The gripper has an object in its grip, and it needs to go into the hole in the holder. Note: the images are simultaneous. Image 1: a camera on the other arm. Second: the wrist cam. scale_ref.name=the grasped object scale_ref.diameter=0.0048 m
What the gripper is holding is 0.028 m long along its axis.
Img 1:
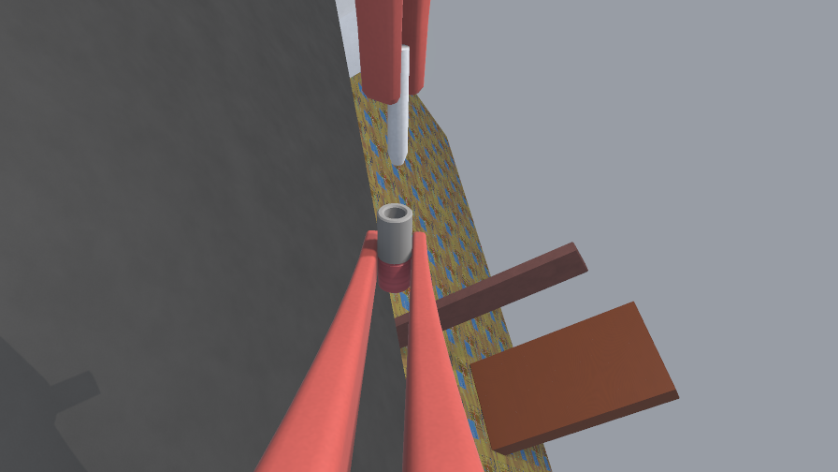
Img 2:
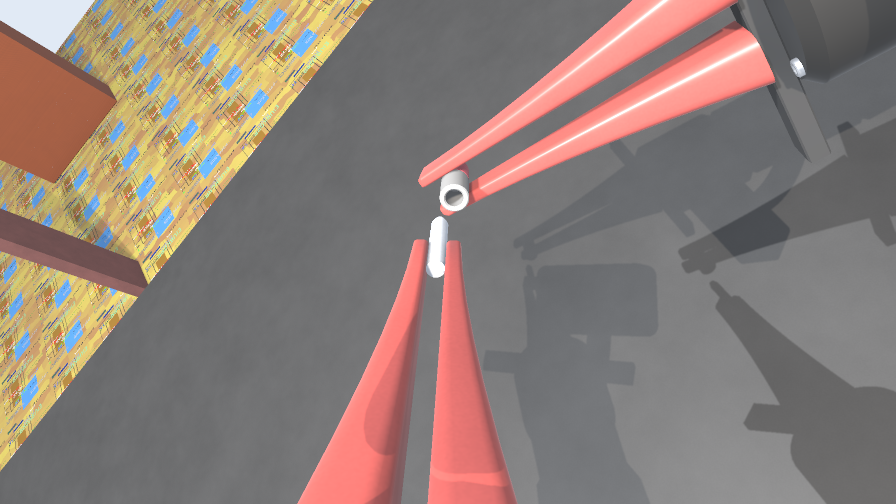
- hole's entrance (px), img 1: (394, 211)
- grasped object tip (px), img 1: (397, 162)
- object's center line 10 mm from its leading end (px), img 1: (397, 125)
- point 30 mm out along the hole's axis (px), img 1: (395, 97)
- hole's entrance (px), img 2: (454, 198)
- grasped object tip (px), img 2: (440, 221)
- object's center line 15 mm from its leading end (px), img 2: (437, 244)
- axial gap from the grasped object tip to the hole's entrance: 11.6 mm
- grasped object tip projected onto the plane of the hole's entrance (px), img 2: (441, 205)
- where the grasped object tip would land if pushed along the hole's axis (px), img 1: (397, 202)

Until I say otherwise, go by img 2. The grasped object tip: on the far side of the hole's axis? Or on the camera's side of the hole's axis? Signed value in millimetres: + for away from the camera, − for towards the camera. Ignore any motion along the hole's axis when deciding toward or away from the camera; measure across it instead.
2.5

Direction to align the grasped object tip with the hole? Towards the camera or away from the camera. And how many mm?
towards, 2.5 mm

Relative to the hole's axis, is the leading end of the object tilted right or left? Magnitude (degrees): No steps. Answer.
0 degrees

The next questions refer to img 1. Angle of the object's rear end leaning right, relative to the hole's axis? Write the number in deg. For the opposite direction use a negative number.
0
